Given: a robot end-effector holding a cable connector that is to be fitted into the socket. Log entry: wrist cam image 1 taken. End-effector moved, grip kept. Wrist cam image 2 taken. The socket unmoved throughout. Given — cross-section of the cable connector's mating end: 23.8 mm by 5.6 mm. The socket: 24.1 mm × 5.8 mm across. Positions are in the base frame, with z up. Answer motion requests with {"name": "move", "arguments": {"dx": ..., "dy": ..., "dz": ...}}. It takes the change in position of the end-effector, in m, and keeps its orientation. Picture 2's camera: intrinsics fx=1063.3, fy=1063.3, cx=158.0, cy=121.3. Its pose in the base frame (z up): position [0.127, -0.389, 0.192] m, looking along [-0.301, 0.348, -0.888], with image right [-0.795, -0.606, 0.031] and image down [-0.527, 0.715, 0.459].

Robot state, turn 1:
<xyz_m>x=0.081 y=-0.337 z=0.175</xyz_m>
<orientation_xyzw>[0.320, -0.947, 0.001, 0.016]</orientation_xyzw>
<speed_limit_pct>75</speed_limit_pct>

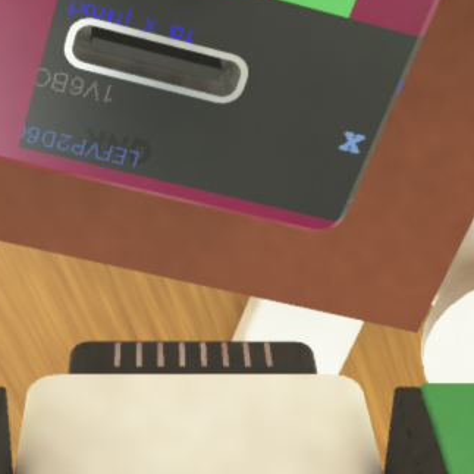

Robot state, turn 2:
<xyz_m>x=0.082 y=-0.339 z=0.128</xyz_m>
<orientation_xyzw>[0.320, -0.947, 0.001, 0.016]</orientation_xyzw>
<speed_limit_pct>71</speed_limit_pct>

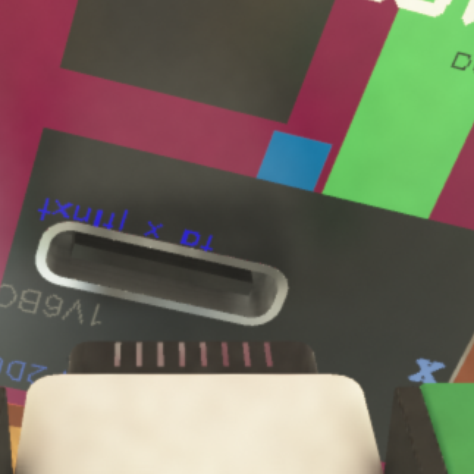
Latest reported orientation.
[0.320, -0.947, 0.001, 0.016]
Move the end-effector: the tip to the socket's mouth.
{"name": "move", "arguments": {"dx": 0.005, "dy": -0.003, "dz": -0.007}}
